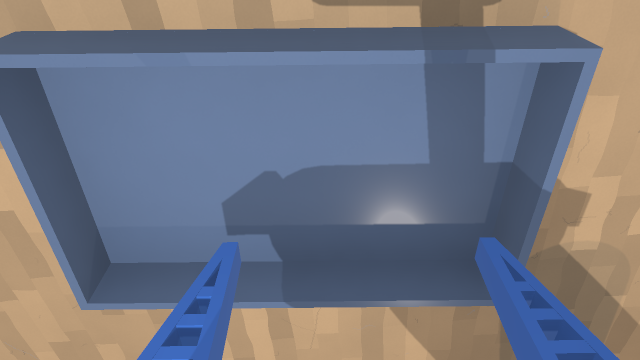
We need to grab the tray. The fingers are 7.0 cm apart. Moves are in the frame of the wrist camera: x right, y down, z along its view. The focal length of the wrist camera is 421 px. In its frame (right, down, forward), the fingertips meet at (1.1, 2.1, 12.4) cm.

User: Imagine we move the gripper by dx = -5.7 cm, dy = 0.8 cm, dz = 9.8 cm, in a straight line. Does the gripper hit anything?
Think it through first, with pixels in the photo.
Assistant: Path of the gripper's tip: (358, 250) to (232, 234)
Height above the table: 5.9 cm to -1.9 cm
After 8.2 cm, a finger hits the tray at (339, 243).
Answer: Yes

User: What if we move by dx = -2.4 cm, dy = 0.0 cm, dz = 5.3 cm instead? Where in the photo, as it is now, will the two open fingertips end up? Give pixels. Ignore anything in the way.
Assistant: (207, 230) and (373, 227)

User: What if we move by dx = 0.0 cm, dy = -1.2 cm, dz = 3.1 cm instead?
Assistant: (255, 205) and (445, 202)
